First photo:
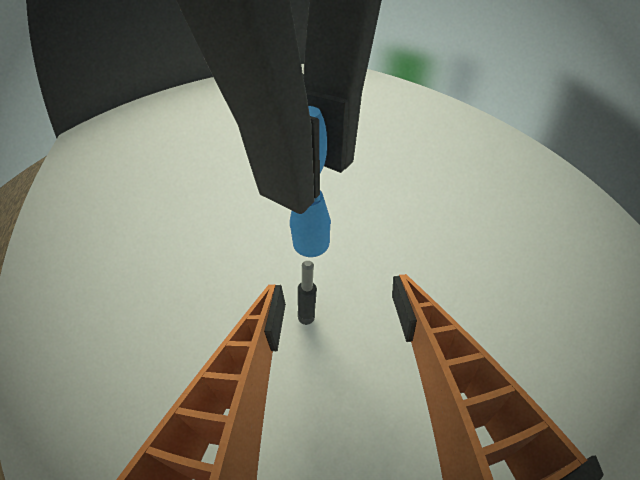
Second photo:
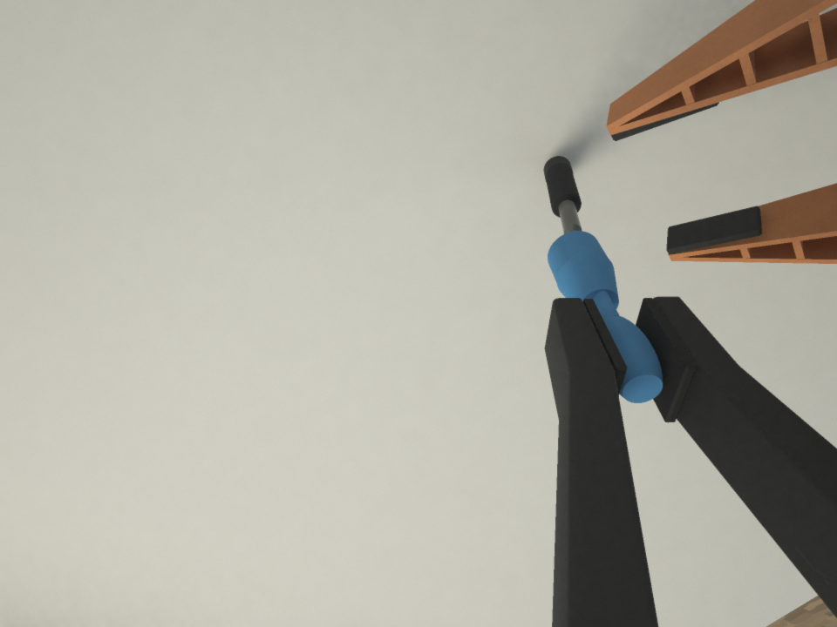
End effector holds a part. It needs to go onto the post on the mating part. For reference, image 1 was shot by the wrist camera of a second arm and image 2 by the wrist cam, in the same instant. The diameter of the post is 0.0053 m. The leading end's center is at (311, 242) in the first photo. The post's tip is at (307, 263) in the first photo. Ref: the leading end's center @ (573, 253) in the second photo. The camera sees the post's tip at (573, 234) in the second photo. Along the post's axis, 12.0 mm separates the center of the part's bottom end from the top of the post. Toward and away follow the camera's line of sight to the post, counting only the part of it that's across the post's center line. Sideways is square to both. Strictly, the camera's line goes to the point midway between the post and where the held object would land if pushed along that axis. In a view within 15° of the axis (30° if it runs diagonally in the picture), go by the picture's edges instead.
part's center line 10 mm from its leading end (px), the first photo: (310, 225)
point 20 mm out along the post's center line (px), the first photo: (309, 229)
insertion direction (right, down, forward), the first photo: [-0.06, 0.69, 0.72]
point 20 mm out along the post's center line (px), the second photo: (582, 269)
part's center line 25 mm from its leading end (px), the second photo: (599, 305)
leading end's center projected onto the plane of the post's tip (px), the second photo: (568, 233)
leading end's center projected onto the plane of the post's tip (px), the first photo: (310, 261)

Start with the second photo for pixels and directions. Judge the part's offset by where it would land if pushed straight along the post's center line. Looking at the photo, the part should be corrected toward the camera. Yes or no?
No

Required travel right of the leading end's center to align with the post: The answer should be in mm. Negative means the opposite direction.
1.3

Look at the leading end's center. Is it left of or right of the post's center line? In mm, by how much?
1.3 mm left

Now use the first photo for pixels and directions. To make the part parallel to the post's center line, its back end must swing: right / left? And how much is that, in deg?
4° right

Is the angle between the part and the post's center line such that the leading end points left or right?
right

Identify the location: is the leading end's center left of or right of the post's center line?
right
